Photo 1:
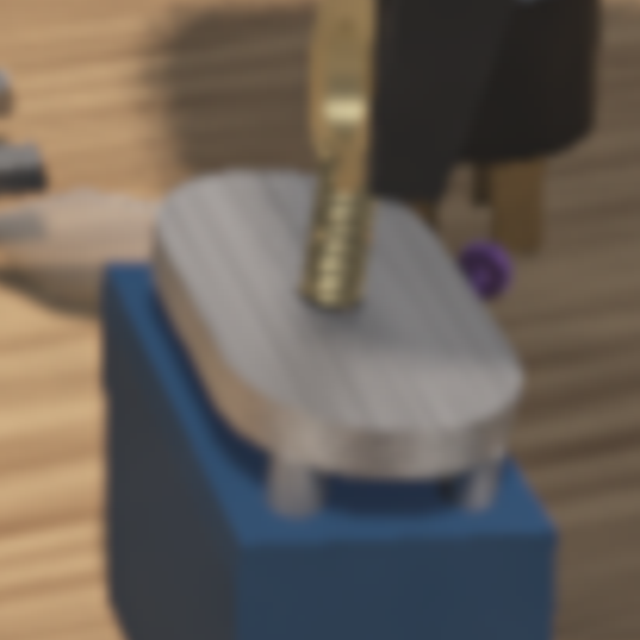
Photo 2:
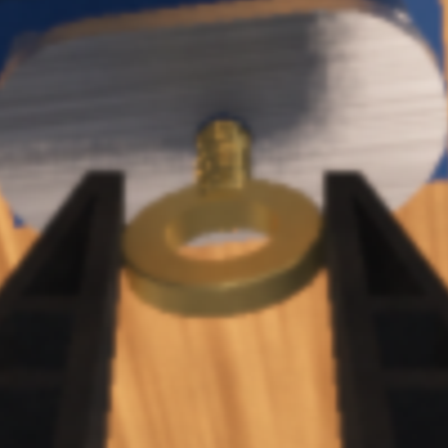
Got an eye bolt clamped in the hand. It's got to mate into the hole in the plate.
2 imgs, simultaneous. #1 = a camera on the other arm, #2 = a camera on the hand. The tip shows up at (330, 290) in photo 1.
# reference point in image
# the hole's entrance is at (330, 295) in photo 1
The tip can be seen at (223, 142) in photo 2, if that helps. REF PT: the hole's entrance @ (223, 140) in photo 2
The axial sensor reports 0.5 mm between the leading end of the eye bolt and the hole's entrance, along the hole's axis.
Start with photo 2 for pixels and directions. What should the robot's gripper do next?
It's lined up and straight, so push it straight in.
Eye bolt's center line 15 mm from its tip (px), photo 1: (354, 138)
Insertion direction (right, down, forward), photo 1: [-0.17, 0.91, 0.38]
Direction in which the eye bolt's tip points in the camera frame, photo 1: [-0.17, 0.91, 0.38]
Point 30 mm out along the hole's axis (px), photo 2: (223, 296)
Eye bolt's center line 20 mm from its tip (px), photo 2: (223, 241)
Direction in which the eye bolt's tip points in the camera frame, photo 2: [0.00, -0.52, 0.86]
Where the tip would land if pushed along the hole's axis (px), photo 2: (223, 140)
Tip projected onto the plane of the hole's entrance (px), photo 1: (330, 295)
